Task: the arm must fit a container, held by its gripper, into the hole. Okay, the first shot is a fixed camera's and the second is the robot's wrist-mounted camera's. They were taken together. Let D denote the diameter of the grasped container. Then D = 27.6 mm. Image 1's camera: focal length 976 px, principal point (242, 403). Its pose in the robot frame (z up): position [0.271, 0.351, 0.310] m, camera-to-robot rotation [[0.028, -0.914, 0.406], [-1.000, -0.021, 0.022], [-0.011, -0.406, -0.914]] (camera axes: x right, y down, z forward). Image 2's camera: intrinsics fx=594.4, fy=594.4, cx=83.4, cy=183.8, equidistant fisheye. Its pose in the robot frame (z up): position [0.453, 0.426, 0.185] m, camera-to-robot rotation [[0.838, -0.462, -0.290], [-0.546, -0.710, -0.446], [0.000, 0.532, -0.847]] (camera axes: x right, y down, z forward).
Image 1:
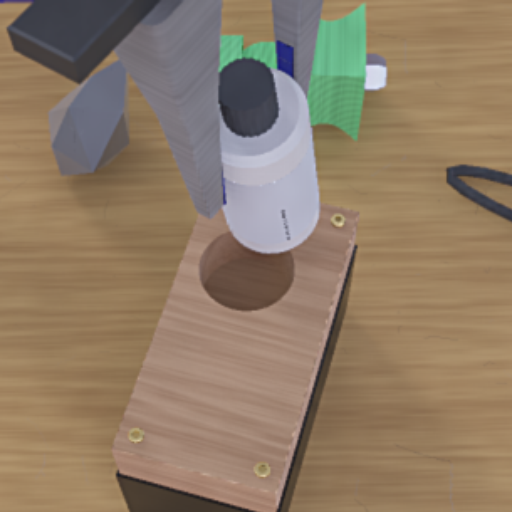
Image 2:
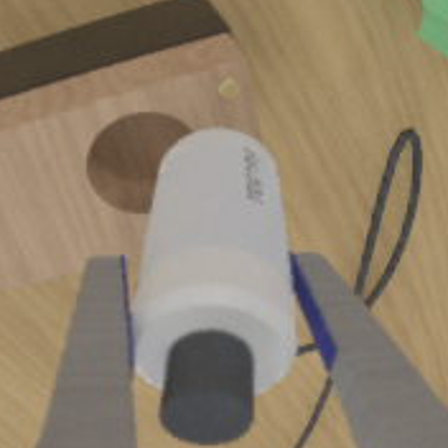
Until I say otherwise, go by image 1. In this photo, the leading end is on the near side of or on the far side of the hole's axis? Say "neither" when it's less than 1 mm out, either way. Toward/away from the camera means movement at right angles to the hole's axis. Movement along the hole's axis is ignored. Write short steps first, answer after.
Image 1: leading end at (273, 212), hole at (246, 269)
Image 2: leading end at (218, 178), hole at (145, 165)
Let g be the gap along the axis, d the offset away from image 1's camera, and s the offset to the right in image 1
s ≈ 7.7 mm
In image 1 it looks 16.5 mm out along the axis: 0.53 g + 0.85 d - 0.02 s = 16.5
In image 2 it looks 5.9 mm out along the axis: 0.51 g - 0.32 d + 0.8 s = 5.9
Solving: g = 8.5 mm, d = 14.3 mm
Answer: far side

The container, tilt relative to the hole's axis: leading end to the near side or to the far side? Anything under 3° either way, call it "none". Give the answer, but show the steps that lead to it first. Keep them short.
If it were straight, the container would be seen about 35° from end-on
It's seen about 26° from end-on
Its tail end leans 35 - 26 = 9° to the near side, so its leading end points to the far side
Answer: far side

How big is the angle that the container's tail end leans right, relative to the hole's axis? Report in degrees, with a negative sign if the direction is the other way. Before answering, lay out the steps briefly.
Leading end at (273, 212)
50 mm back along its center line: (253, 123)
If it were straight, that would be at (276, 94)
The difference has a component of 23.2 px left
At about 4.05 px/mm, that's 23.2 / 4.05 = 5.7 mm
Its tail end leans asin(5.7 / 50) = 7° that way, so its leading end points right
Answer: -7
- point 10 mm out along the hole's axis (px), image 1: (246, 250)
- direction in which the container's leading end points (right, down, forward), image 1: [0.13, 0.25, 0.96]
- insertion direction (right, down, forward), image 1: [0.01, 0.41, 0.91]
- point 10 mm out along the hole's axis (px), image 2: (149, 187)
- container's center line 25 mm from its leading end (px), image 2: (216, 243)
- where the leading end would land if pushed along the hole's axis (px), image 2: (211, 160)
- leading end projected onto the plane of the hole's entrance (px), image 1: (272, 228)

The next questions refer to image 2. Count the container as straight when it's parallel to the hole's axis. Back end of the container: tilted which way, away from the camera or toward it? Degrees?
Toward the camera, 4°
